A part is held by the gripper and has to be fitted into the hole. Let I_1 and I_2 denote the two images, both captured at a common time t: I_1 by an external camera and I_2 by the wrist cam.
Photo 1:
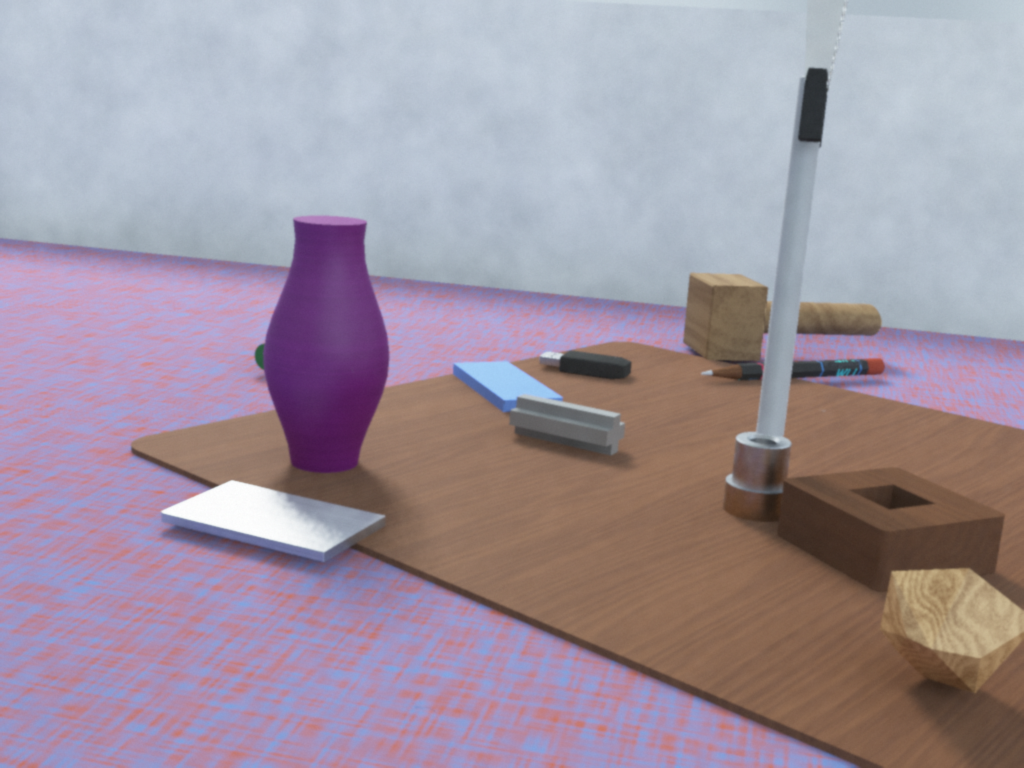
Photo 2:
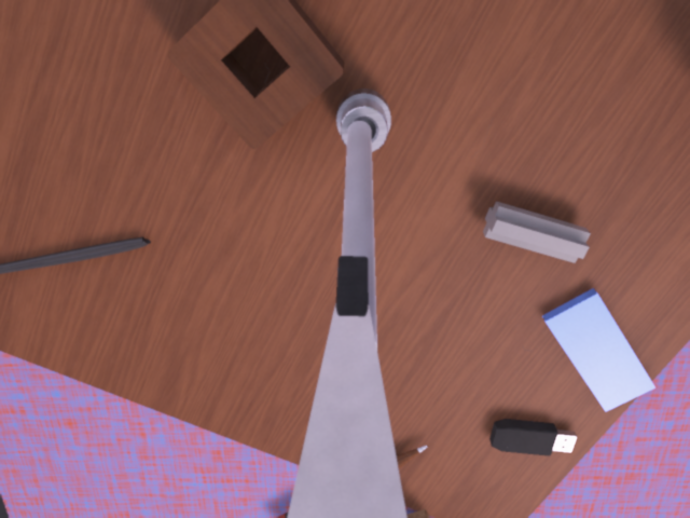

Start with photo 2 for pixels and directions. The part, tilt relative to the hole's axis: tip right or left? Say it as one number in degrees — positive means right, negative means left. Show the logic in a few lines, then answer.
Tip at [359, 131]
50 mm back along its center line: [358, 192]
If it were straight, that would be at [359, 170]
The difference has a component of 0.3 px left
At about 2.98 px/mm, that's 0.3 / 2.98 = 0.1 mm
Its rear end leans asin(0.1 / 50) = 0° that way
Answer: 0

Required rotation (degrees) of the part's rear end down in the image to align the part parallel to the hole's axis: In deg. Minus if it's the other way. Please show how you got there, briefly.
Tip at [359, 131]
50 mm back along its center line: [358, 192]
If it were straight, that would be at [359, 170]
The difference has a component of 22.5 px down in the image
At about 2.84 px/mm, that's 22.5 / 2.84 = 7.9 mm
Its rear end leans asin(7.9 / 50) = 9° that way, so its tip points up in the image
Answer: -9

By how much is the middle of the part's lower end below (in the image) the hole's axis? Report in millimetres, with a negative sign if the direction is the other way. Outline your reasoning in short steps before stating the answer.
Tip at [359, 131], hole at [364, 130]
Gap along the axis ≈ 2.3 mm
Pushed straight in, it lands at [359, 130]
Its miss has a component of 0.3 px up in the image
Scale that way ≈ 2.42 px/mm
Offset = 0.3 / 2.42 = 0.1 mm
Answer: -0.1
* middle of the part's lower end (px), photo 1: [769, 434]
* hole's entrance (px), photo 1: [763, 439]
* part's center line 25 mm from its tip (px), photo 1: [778, 364]
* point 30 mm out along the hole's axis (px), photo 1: [773, 358]
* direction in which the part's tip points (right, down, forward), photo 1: [-0.10, 0.99, 0.09]
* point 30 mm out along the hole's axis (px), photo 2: [364, 152]
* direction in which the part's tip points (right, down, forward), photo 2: [0.02, -0.58, 0.81]
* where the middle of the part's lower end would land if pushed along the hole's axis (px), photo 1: [769, 440]

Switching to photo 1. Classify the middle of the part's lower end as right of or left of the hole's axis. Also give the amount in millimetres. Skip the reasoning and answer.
1.9 mm right
